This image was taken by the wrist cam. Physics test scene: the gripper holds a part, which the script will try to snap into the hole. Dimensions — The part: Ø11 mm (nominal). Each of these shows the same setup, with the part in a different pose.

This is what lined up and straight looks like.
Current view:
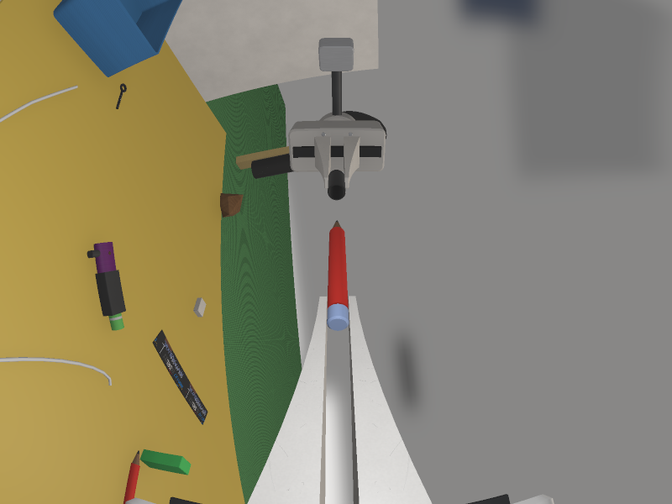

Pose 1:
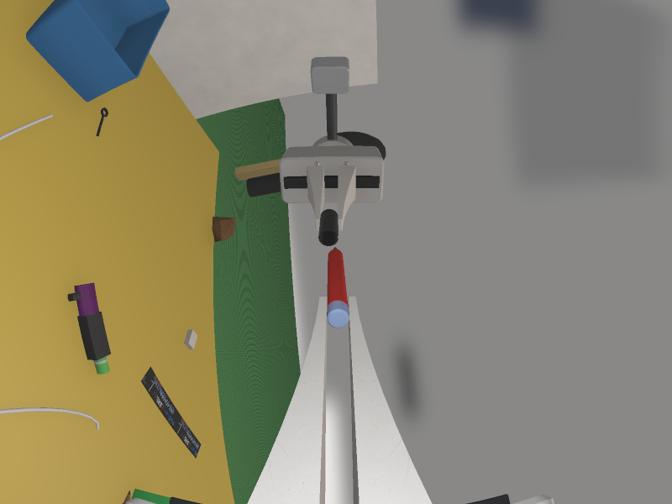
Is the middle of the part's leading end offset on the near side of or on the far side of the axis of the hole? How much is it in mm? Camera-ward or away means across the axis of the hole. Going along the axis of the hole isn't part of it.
far side, 1.7 mm
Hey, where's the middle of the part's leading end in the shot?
(335, 247)
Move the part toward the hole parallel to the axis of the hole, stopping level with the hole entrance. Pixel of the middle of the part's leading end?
(335, 239)
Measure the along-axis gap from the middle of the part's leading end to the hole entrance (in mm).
11.9 mm
